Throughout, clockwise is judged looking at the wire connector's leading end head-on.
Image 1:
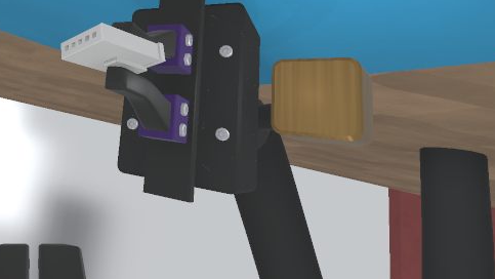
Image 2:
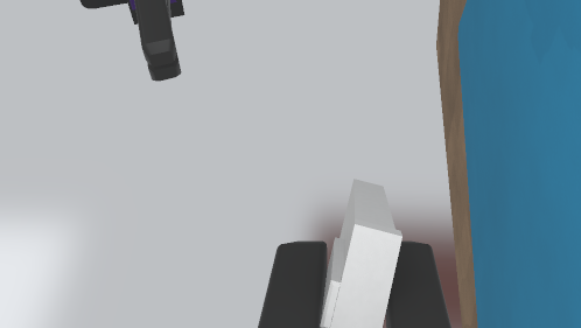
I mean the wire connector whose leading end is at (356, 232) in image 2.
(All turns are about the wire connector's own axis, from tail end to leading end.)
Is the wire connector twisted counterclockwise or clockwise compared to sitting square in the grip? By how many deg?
counterclockwise, 14°
